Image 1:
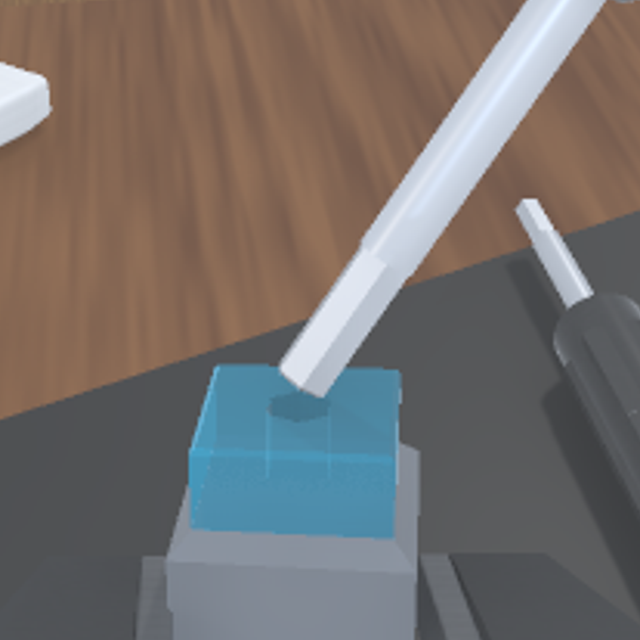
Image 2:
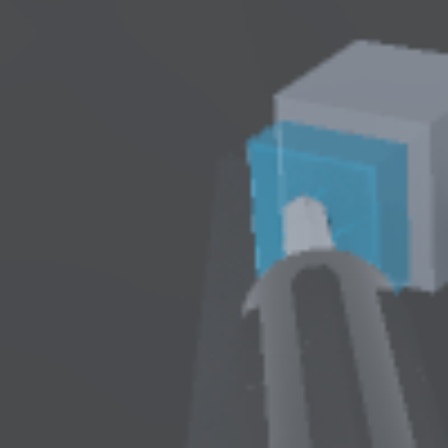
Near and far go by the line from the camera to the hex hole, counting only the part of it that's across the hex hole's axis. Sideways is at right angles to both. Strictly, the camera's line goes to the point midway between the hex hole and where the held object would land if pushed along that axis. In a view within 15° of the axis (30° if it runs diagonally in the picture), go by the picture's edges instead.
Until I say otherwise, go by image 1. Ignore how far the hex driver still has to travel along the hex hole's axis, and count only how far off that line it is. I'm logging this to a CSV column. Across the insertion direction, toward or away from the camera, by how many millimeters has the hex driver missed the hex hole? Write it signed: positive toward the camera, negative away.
-1
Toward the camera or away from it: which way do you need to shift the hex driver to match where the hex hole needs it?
Toward
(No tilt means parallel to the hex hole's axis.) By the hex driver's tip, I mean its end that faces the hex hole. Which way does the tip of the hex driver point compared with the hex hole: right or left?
Left
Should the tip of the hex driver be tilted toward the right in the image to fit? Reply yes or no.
yes
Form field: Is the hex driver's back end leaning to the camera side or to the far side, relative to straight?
The back end leans 11° to the far side.
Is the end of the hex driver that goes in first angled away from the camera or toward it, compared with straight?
toward
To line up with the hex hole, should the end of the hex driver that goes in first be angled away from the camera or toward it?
away
